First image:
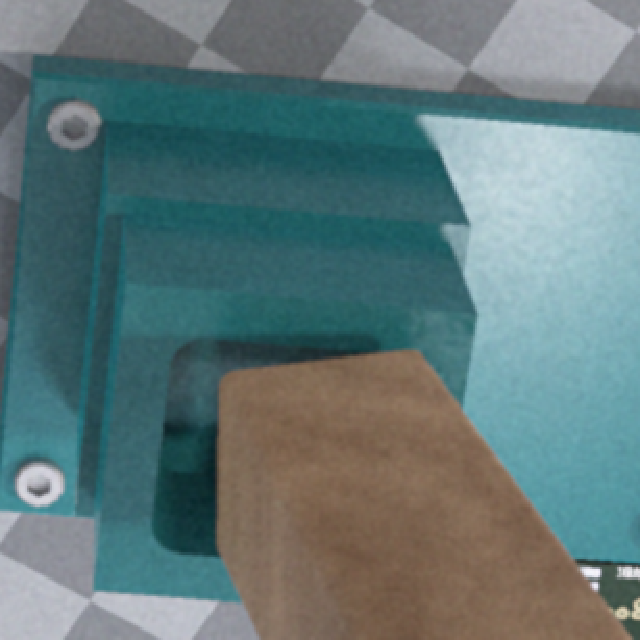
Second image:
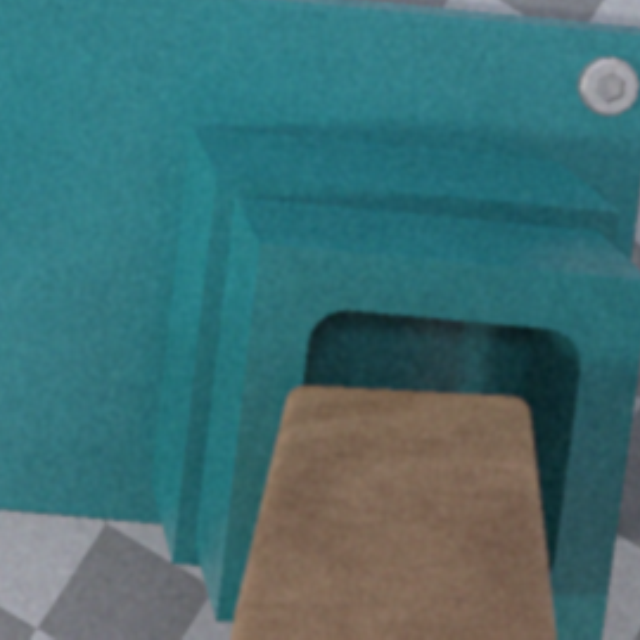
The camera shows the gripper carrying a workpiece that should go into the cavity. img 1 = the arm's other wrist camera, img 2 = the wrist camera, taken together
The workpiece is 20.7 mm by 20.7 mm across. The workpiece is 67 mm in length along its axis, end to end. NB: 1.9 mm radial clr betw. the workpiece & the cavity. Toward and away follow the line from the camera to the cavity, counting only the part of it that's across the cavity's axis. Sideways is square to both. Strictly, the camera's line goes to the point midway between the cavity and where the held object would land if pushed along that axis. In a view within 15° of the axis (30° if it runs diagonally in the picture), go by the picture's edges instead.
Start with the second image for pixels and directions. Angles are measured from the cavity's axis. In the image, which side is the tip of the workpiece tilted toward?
Right
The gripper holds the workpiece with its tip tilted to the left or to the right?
The tip is tilted to the right.
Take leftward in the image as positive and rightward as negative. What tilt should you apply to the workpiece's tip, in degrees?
10°
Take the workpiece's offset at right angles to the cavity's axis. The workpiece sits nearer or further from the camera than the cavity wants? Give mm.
Further, 1 mm.
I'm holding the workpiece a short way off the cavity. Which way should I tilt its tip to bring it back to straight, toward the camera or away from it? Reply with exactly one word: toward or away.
toward
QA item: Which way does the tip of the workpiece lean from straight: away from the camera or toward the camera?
The tip leans 8° away from the camera.
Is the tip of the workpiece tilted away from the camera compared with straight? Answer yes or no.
yes
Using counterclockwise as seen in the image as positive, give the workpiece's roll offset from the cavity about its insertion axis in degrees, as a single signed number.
6
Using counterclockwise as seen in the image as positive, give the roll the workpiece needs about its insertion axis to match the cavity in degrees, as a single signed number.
-6
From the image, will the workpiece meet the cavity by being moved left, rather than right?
No
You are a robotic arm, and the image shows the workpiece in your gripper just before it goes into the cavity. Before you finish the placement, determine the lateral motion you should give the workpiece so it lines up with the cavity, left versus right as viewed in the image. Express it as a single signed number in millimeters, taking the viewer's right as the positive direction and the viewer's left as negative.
+4 mm
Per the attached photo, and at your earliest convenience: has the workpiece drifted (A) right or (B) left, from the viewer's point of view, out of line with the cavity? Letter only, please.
B
